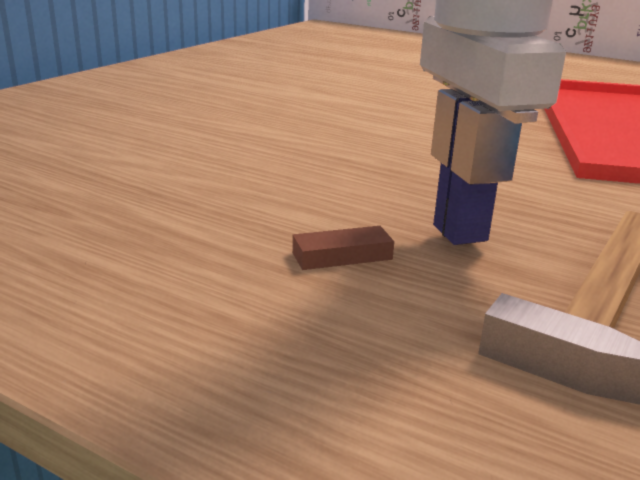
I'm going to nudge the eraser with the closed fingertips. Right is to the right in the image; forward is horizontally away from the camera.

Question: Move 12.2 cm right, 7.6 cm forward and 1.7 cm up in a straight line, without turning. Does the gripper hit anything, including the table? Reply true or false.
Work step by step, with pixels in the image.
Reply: Path of the gripper's tip: (460, 234) to (612, 172)
Height above the table: 0.6 cm to 2.3 cm
Nothing is in the way.
Answer: false
